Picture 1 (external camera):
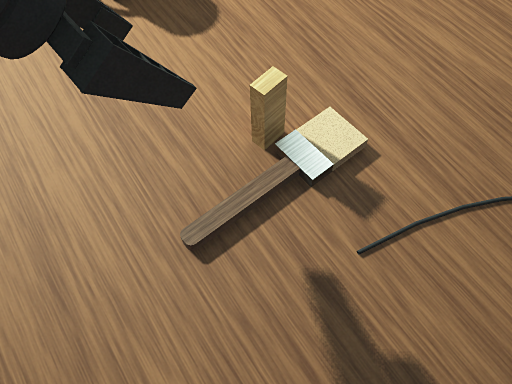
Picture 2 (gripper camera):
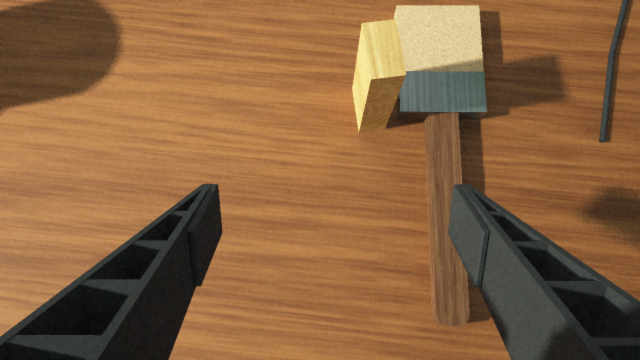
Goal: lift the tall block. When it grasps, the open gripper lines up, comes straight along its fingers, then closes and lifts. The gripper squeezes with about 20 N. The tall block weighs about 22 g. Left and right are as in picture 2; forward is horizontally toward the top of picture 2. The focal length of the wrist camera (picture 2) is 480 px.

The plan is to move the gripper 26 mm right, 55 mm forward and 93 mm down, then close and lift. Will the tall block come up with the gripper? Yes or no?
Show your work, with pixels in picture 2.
Open fingertips: (311, 134) and (448, 134)
Their height above the table: 39 mm
Way in: clear.
Between the pads: nothing. They close 8 mm to the side of it.
Answer: No

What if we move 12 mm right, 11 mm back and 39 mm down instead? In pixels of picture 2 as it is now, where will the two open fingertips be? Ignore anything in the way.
(270, 251) and (456, 252)

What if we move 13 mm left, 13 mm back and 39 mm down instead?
(207, 256) and (393, 257)

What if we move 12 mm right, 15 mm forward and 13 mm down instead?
(264, 172) and (473, 172)

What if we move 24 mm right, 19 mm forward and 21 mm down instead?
(300, 165) and (498, 166)
